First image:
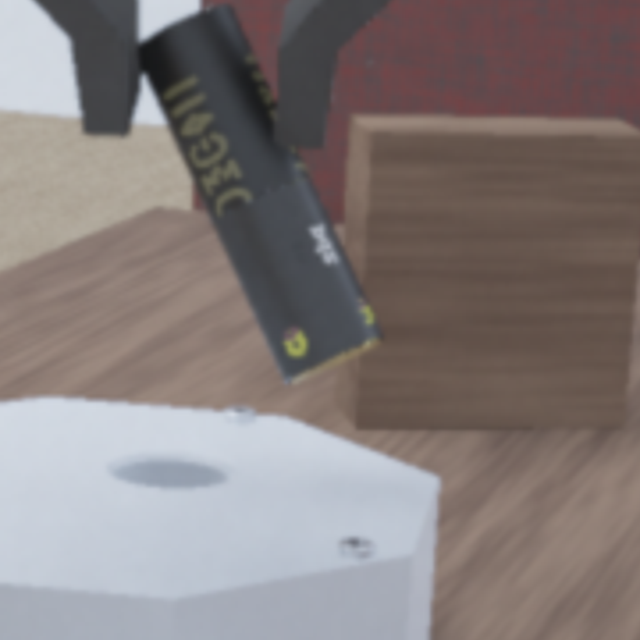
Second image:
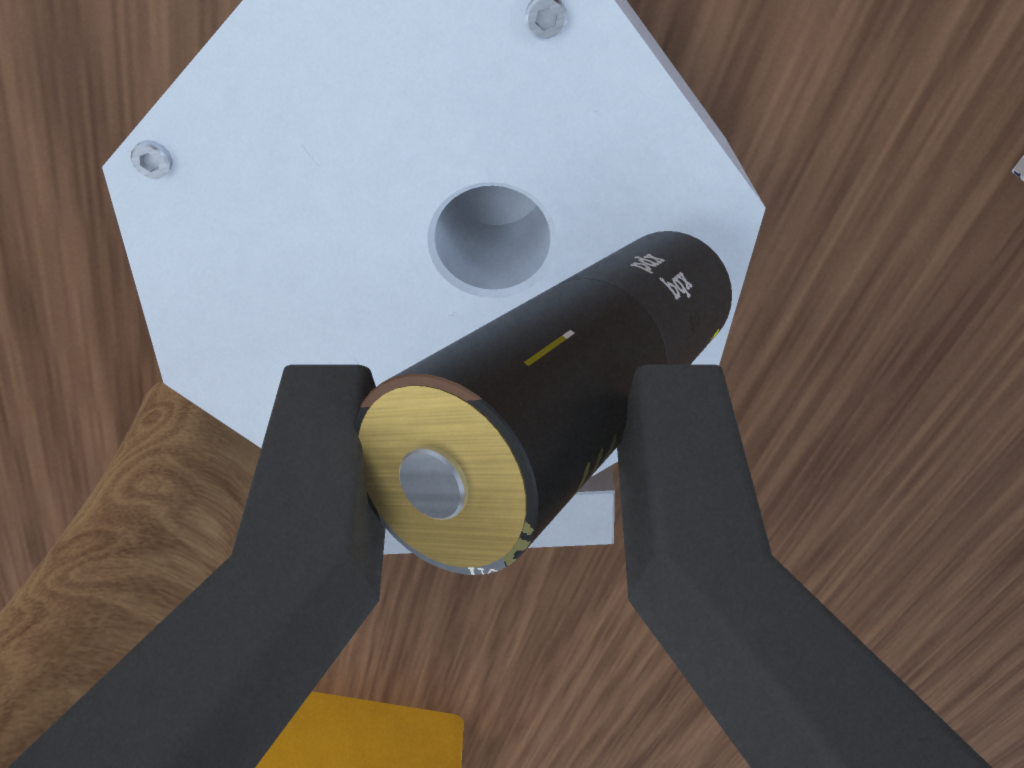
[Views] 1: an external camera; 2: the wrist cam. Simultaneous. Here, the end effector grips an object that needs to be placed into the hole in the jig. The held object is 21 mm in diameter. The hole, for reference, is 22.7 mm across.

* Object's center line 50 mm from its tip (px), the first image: [226, 123]
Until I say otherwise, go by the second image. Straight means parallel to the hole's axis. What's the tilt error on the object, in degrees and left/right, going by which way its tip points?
26° right
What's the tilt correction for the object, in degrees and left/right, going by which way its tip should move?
26° left
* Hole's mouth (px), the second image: [492, 243]
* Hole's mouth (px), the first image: [170, 470]
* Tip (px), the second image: [669, 292]
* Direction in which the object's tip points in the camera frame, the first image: [0.42, 0.91, 0.00]
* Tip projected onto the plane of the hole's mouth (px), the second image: [650, 229]
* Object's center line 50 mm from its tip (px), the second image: [534, 401]
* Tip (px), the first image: [335, 362]
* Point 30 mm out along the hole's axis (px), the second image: [488, 332]
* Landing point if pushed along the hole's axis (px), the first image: [329, 476]
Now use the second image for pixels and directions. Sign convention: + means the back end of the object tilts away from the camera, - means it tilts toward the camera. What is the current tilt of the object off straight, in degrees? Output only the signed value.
-20
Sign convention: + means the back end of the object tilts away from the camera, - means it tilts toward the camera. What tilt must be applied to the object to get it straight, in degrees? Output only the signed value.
+20
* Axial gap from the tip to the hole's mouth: 23 mm
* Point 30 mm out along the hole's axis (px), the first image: [176, 317]
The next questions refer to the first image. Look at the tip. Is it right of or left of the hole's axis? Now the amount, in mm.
Right, 31 mm
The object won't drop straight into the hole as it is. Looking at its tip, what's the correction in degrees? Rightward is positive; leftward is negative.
-27°
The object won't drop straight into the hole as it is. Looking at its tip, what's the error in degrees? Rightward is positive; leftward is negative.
+27°
